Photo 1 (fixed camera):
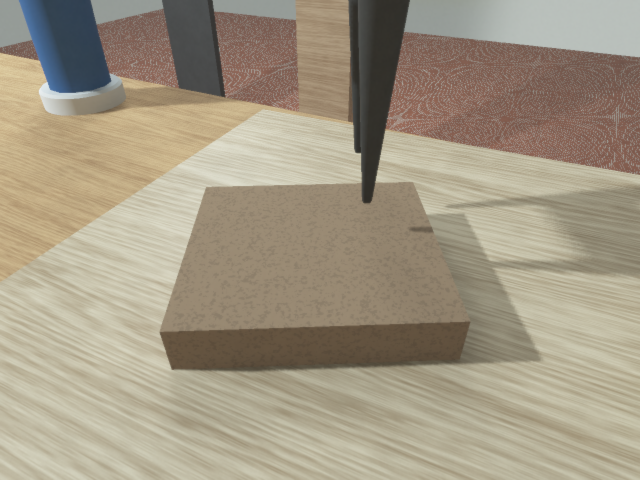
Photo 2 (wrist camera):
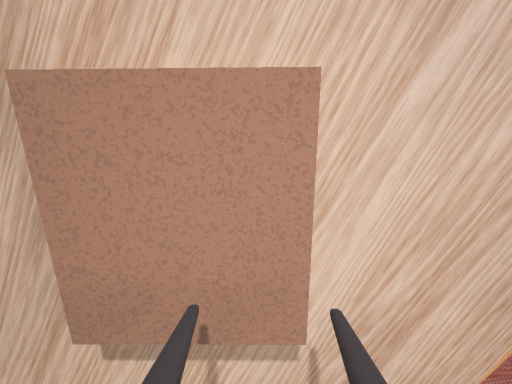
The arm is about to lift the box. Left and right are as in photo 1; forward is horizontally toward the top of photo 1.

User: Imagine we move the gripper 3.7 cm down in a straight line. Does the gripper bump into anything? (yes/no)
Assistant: yes
